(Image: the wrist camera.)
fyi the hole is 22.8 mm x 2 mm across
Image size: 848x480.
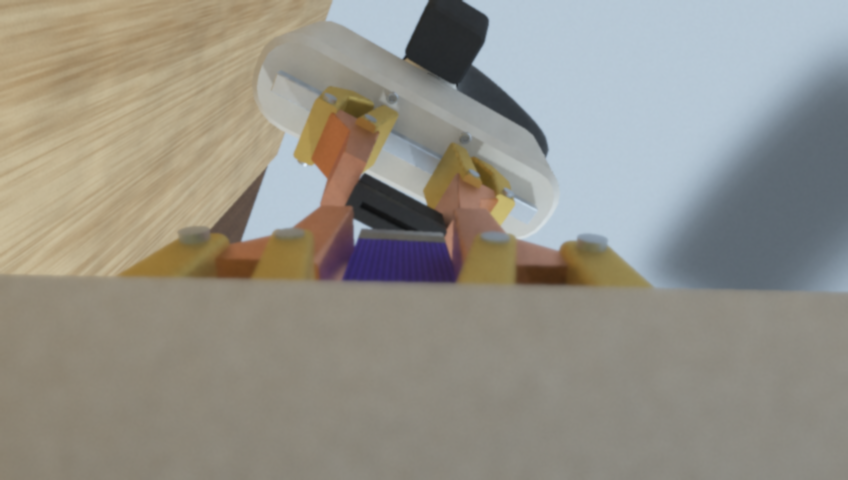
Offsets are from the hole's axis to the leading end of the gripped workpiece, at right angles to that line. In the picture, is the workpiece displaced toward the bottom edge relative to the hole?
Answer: No
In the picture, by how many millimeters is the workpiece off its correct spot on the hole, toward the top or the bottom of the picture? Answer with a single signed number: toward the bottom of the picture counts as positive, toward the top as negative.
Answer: -0.8 mm
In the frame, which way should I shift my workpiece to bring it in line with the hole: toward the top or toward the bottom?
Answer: bottom
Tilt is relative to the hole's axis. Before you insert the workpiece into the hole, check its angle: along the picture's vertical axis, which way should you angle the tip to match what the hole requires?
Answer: Up
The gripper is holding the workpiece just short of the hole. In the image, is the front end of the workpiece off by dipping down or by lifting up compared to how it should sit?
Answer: down
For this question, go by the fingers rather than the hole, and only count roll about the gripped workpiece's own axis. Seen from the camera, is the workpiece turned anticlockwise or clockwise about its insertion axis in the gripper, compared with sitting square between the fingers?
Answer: Clockwise
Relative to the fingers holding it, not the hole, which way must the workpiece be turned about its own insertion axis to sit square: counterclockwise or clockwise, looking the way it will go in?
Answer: Counterclockwise
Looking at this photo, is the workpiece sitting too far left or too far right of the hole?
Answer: It's sitting too far right.
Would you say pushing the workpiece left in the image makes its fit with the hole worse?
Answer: No
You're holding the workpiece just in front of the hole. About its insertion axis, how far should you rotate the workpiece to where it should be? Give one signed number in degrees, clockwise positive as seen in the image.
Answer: +25°
